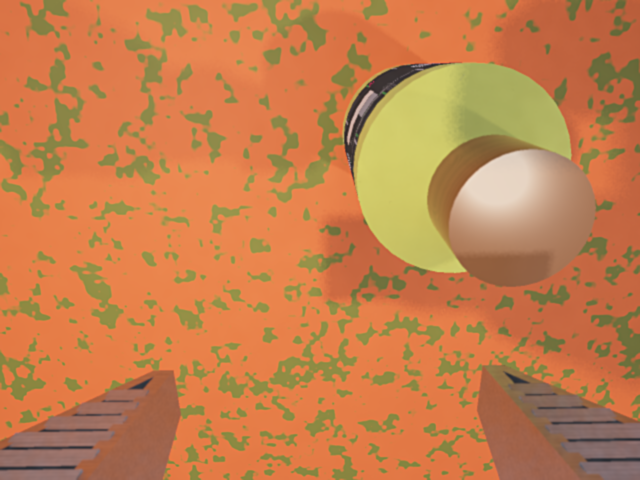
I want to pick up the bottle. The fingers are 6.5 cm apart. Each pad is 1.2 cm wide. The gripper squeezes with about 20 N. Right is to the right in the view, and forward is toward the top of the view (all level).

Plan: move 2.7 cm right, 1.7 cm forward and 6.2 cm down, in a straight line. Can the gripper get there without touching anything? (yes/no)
no
